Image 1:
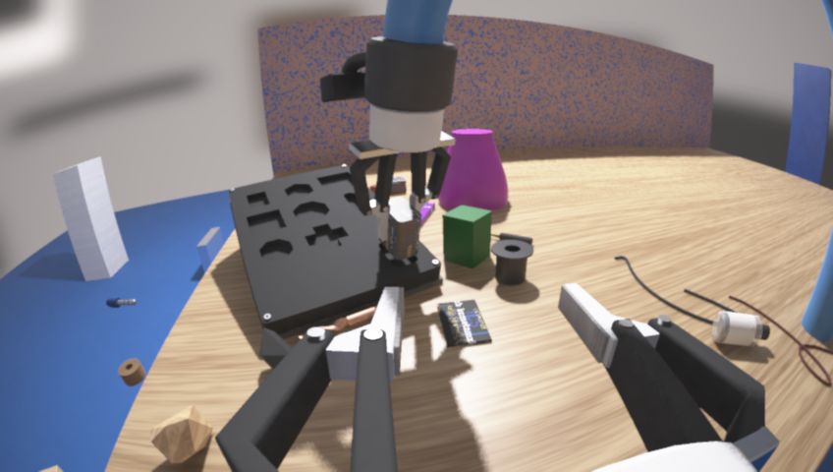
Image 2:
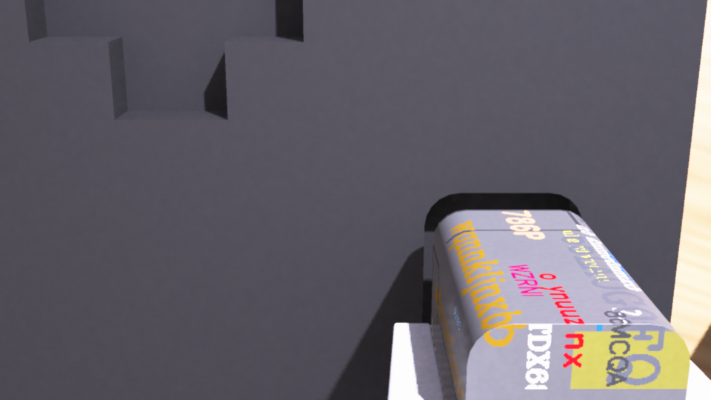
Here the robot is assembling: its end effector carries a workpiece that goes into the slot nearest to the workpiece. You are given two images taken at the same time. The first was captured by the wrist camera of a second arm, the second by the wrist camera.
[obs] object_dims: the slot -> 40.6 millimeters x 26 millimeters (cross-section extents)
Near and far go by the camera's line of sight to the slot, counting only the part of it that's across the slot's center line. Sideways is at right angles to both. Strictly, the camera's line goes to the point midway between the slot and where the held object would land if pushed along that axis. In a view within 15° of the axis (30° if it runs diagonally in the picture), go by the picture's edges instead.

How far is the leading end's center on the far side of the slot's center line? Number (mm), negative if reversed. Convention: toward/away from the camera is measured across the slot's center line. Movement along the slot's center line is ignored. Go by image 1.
+0.2
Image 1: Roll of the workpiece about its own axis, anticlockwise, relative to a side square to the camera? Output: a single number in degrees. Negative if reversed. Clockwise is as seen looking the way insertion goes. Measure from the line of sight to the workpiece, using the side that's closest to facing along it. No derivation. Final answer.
+31
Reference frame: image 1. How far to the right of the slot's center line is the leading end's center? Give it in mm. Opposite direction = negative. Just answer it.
-0.1
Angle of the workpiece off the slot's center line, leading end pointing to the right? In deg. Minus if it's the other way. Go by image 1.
0
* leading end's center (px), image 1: (398, 245)
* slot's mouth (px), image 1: (397, 252)
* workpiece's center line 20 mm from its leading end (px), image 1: (399, 228)
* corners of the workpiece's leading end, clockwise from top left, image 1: (377, 238), (399, 232), (419, 254), (396, 261)
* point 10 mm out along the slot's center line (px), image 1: (398, 243)
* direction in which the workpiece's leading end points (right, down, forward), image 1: [-0.08, 0.81, 0.58]
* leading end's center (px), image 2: (506, 325)
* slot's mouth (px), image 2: (498, 308)
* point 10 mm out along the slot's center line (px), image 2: (509, 333)
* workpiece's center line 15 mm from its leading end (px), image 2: (524, 369)
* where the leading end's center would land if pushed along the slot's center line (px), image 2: (499, 307)
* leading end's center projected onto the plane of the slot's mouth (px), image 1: (397, 251)
